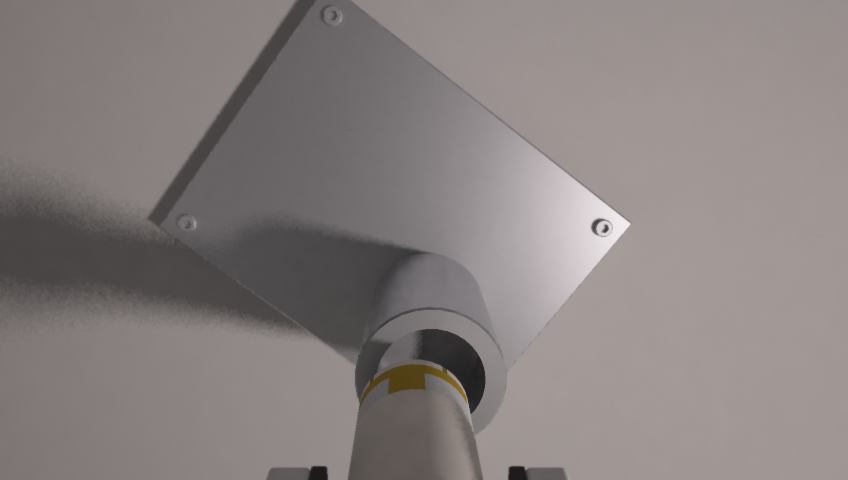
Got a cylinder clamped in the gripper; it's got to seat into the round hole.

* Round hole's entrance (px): (430, 380)
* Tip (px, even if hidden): (413, 406)
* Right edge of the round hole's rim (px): (485, 380)
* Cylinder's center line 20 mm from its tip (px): (415, 467)
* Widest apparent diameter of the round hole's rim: 109 px
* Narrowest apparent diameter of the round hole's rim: 101 px
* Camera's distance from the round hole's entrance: 12.6 cm
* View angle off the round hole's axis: 24°
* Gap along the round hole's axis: 4 mm
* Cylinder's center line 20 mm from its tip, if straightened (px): (413, 465)
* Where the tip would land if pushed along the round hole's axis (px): (413, 397)
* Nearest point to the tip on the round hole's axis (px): (431, 389)
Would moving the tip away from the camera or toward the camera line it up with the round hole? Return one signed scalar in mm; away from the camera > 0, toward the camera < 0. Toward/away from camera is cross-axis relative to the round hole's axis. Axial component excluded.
-3
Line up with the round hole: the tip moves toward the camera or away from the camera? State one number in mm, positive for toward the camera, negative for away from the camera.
3
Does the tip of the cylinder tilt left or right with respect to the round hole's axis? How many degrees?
Left, 1°
